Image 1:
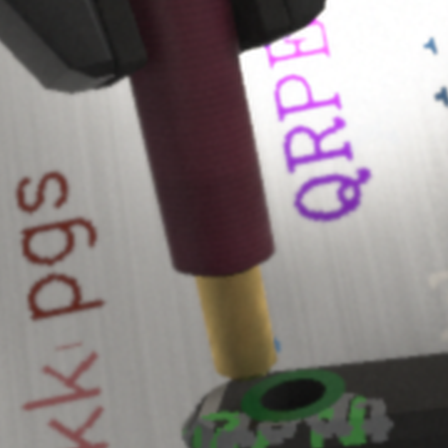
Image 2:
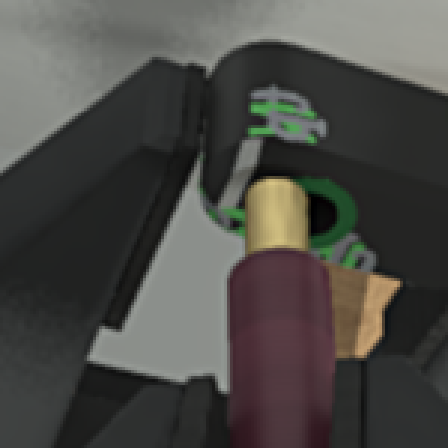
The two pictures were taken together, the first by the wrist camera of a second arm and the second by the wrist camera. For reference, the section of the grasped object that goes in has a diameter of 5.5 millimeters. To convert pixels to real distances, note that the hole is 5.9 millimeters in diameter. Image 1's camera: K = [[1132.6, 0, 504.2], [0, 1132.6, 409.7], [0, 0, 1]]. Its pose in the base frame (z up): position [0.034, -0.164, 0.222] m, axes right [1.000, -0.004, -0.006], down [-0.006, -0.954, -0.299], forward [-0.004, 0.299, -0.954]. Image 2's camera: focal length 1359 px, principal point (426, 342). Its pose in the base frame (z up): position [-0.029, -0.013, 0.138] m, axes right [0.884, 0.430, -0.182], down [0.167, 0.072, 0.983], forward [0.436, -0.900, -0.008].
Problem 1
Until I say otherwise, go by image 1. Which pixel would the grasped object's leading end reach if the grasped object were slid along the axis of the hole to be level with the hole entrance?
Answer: (251, 386)
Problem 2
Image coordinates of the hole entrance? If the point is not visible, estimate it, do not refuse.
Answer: (293, 395)
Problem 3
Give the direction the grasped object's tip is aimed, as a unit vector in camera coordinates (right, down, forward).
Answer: [0.07, 0.87, 0.49]
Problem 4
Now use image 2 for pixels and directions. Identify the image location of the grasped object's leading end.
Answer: (274, 195)
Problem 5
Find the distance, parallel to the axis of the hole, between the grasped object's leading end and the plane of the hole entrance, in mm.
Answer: 1.5 mm
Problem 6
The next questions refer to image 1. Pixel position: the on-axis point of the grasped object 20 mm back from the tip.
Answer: (202, 152)
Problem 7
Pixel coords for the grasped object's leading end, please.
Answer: (247, 371)
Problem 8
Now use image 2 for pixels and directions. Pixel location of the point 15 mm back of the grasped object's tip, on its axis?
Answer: (280, 317)
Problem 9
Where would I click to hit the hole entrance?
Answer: (307, 214)
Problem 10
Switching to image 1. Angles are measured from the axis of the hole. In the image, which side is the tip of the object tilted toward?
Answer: Left
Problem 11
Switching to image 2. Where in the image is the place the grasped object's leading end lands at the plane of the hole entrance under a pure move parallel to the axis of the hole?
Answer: (275, 183)
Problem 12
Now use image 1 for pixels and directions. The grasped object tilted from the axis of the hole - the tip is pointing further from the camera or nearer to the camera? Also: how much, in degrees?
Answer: 1° nearer
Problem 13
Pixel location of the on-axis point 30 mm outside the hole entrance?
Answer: (210, 48)
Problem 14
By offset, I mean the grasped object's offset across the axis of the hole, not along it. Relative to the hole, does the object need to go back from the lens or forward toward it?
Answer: Forward toward the lens, 3.5 mm.
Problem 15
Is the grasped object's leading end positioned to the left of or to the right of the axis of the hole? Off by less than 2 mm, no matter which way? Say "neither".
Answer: Left
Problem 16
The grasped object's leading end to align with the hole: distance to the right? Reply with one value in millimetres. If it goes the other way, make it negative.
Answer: 3.3
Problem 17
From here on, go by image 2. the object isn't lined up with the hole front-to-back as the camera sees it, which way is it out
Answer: forward, toward the camera
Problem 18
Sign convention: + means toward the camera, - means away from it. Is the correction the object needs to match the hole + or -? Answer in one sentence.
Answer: The correction is -.
